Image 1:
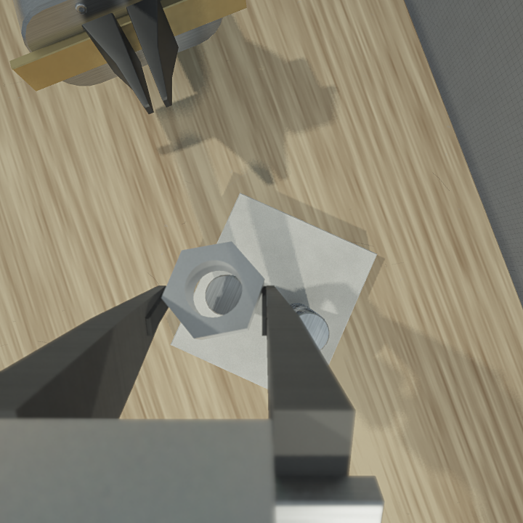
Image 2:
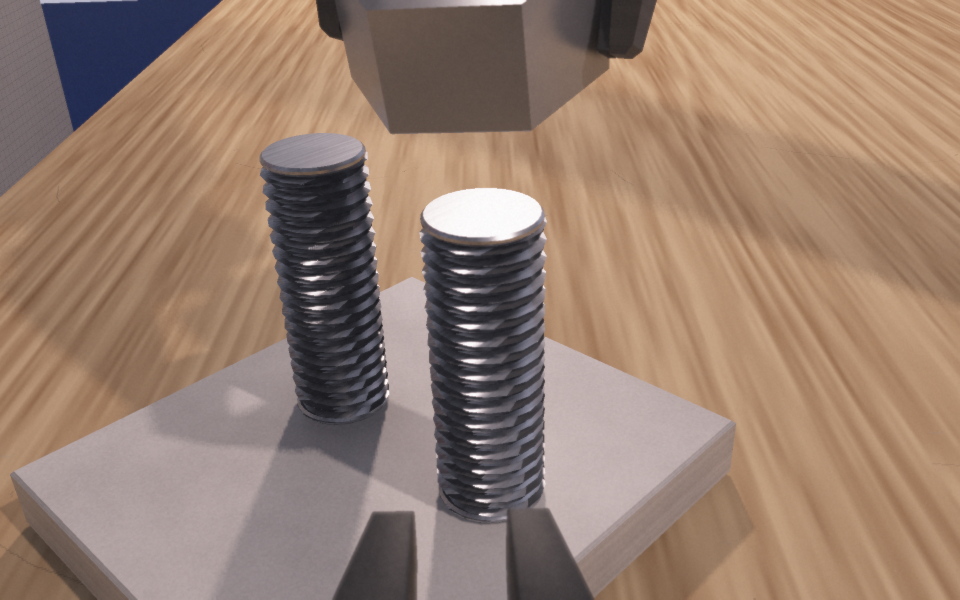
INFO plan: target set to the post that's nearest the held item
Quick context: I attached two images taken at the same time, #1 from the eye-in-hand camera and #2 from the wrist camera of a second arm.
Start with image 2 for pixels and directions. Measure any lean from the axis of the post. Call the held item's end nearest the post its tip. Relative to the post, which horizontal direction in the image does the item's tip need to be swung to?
Left
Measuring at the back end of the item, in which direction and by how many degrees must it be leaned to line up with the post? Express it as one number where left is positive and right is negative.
-4°
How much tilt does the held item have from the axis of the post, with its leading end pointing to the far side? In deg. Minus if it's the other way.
11
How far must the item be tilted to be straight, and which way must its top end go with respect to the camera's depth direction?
11 degrees, top end away from the camera
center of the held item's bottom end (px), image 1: [218, 295]
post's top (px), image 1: [225, 295]
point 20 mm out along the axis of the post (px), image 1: [221, 297]
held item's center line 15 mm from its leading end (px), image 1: [215, 290]
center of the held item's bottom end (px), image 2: [477, 74]
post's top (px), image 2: [482, 211]
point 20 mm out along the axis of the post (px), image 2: [478, 105]
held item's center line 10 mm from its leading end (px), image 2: [470, 18]
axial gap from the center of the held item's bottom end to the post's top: 26 mm
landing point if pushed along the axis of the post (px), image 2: [481, 214]
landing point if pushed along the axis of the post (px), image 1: [224, 292]
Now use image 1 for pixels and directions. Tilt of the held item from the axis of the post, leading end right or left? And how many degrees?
0°
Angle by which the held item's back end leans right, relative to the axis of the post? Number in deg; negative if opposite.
0
